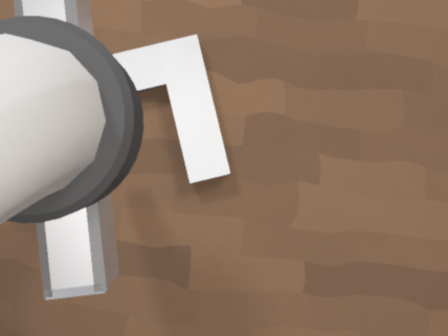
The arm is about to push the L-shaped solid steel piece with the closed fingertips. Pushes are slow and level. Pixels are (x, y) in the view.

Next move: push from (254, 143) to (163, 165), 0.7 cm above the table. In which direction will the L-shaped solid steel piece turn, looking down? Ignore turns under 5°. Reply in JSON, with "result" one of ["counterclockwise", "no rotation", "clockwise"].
{"result": "clockwise"}
